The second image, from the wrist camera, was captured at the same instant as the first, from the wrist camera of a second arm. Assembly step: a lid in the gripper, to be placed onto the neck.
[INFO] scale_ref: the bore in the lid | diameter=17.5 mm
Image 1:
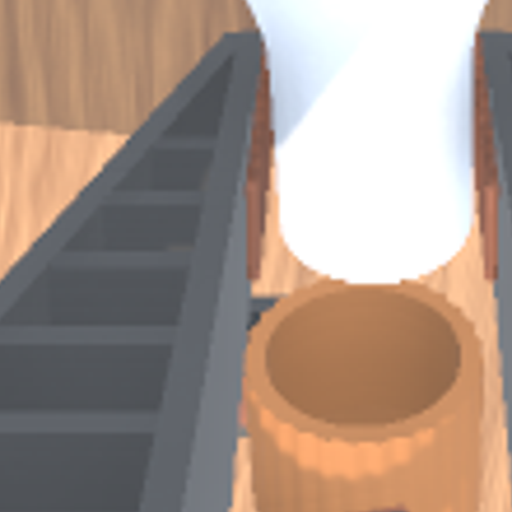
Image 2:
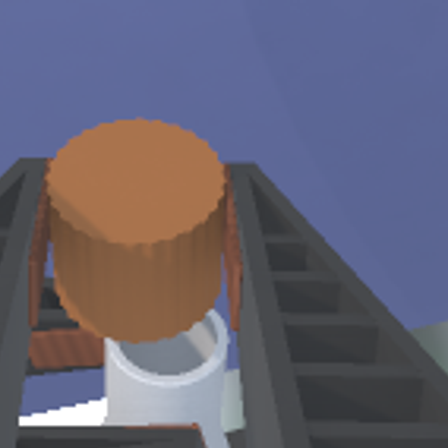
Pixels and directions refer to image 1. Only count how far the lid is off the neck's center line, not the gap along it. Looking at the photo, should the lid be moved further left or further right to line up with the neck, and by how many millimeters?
Further right, 1.6 mm

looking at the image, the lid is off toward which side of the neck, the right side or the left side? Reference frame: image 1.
the left side

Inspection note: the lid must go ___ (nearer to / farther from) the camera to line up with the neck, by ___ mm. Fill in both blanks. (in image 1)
Farther from, 3.9 mm

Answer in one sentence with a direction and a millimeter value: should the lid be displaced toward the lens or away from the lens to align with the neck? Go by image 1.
It should be displaced 3.9 mm away from the lens.

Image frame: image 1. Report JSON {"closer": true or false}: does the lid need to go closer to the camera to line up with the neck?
{"closer": false}
